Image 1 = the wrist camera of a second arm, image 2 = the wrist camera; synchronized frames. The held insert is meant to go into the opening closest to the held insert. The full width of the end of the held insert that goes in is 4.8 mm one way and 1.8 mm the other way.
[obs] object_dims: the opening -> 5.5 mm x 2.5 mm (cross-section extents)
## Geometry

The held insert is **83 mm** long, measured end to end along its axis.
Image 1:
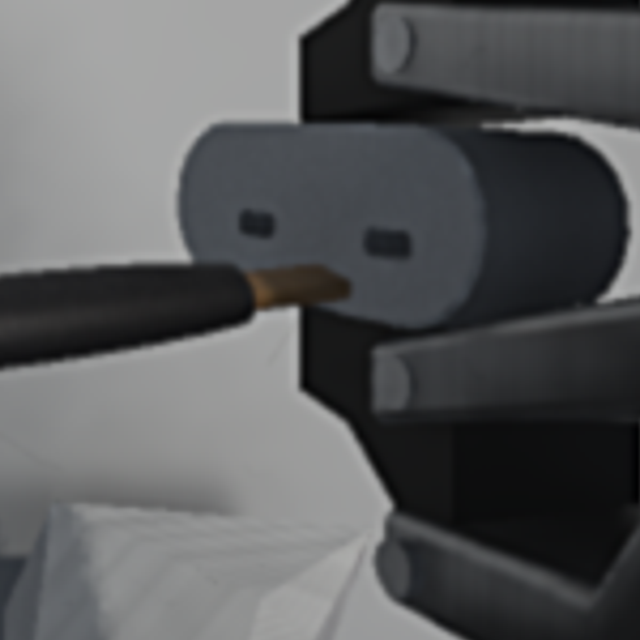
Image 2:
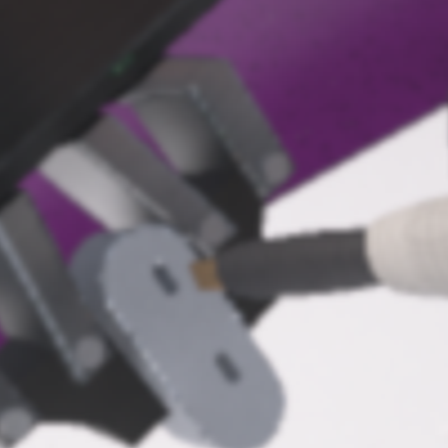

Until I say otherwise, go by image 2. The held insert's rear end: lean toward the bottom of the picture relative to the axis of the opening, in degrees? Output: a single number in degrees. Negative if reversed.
-1.8

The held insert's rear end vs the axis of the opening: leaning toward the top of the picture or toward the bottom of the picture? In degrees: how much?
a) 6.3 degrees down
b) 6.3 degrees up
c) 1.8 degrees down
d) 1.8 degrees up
d

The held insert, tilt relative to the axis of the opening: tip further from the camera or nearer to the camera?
Nearer

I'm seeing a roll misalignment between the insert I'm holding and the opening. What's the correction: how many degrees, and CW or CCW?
12.4° CCW

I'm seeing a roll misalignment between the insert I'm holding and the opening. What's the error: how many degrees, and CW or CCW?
12.4° CW

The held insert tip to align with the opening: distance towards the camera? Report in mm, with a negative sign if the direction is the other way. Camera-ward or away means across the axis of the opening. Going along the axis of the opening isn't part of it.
3.6
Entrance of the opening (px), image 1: [387, 244]
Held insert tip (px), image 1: [332, 281]
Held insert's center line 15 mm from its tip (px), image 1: [175, 300]
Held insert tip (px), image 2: [197, 276]
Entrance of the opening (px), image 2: [165, 279]
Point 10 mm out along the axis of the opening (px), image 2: [193, 278]
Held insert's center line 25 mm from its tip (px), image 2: [287, 266]
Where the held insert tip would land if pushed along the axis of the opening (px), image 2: [187, 276]
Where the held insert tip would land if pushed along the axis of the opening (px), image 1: [369, 279]
